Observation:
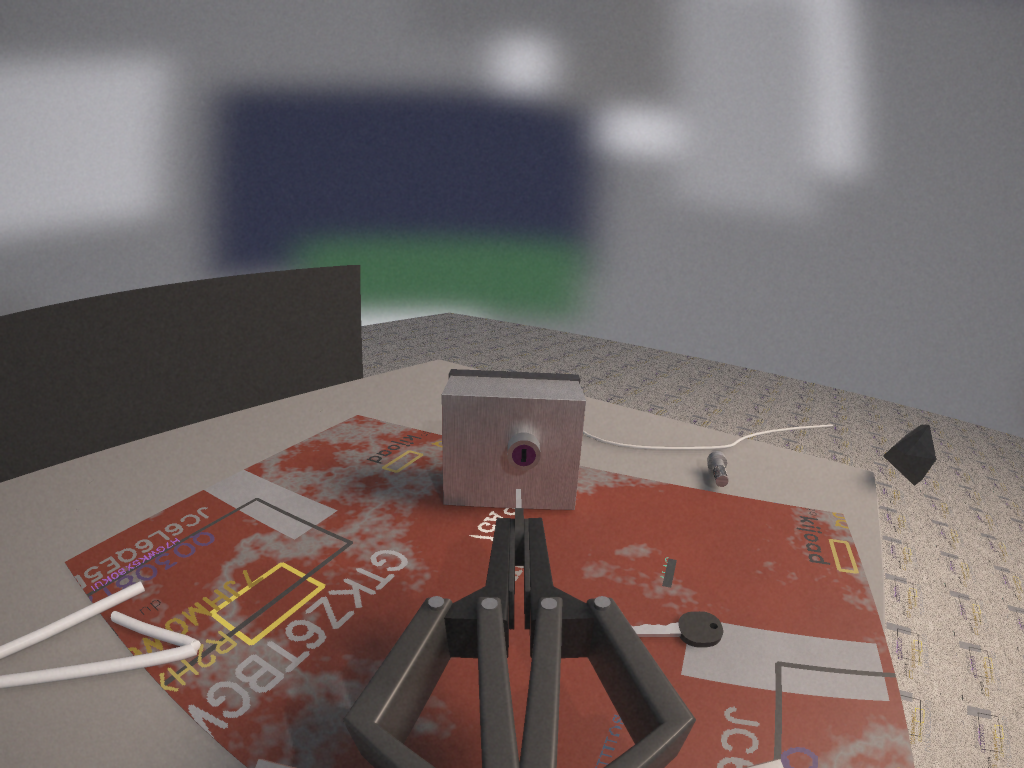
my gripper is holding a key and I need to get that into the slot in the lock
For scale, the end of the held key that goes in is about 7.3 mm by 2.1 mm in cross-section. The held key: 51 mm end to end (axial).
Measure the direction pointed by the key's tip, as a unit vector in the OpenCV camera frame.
[-0.01, -0.19, 0.98]
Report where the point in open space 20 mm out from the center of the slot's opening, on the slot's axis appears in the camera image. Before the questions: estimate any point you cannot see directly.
(524, 472)
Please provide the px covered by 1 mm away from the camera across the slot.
1.6
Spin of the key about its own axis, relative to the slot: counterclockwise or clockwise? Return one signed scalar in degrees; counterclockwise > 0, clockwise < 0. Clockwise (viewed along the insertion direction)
3
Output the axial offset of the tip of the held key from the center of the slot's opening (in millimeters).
52.5 mm
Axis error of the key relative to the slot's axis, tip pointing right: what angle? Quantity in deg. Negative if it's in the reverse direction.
0
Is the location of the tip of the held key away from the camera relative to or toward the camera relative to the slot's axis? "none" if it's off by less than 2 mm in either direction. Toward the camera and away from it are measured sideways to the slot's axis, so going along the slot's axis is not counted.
toward
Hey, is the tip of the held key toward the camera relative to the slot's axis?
yes
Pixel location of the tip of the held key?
(518, 494)
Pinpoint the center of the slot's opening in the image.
(523, 455)
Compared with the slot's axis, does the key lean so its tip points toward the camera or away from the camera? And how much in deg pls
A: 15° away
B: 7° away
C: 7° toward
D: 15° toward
B
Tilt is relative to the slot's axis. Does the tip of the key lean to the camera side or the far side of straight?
It leans to the far side, by 7°.
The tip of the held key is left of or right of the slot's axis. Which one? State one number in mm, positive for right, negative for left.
-3.0
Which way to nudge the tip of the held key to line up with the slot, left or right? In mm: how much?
right, 3.0 mm
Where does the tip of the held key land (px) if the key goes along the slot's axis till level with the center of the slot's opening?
(518, 446)
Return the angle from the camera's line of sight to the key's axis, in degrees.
23°
